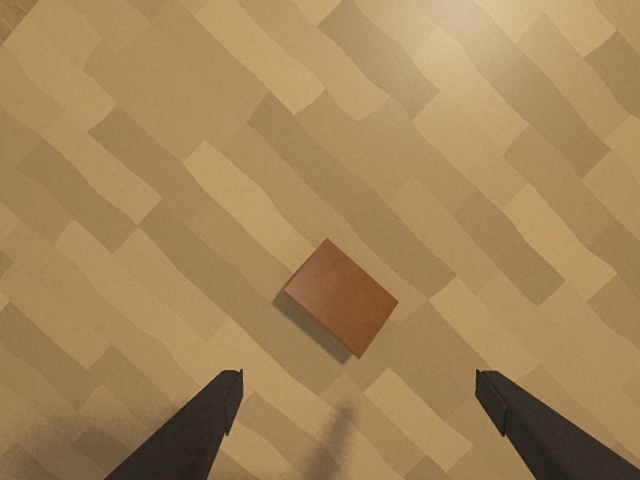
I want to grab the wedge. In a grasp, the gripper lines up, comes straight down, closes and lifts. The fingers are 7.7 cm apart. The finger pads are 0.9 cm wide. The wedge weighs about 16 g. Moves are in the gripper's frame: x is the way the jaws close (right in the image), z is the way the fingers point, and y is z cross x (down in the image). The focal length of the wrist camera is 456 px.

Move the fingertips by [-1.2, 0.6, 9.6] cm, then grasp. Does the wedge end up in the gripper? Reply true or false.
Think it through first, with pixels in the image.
Open fingertips: [253, 314] and [395, 313]
Their height above the table: 1.9 cm
Way in: clear.
The fingers overlap it by 0.4 cm from their tips.
They meet a corner or a slope.
That's too steep for friction to hold.
Answer: false
